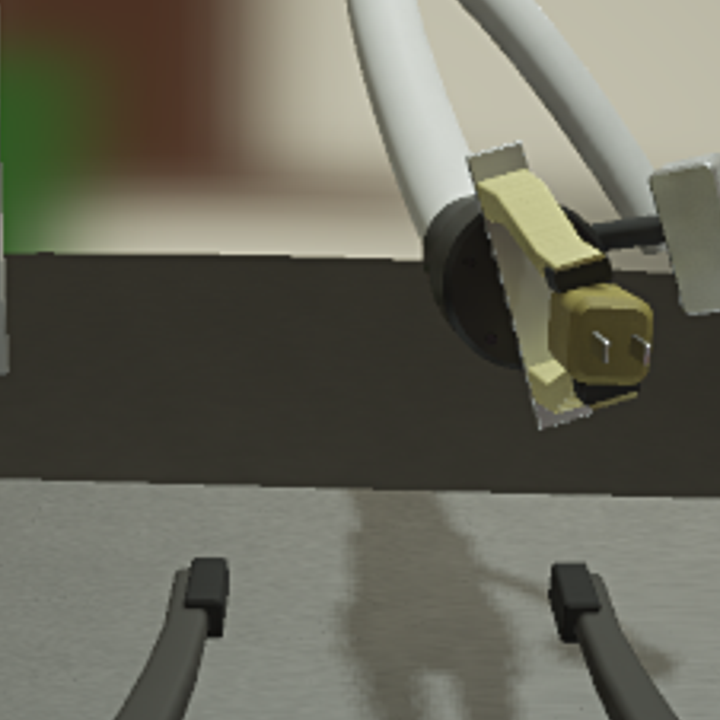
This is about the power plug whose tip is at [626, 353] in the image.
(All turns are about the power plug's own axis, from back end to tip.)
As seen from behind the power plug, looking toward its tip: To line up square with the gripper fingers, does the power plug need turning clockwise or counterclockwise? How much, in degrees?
clockwise, 19°
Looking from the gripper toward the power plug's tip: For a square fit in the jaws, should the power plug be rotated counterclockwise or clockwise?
clockwise
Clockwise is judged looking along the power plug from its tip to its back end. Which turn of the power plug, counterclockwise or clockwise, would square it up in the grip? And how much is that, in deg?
counterclockwise, 19°
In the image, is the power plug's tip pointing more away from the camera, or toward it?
toward
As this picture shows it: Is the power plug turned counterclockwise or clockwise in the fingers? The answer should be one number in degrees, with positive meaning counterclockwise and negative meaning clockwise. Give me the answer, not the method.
-19
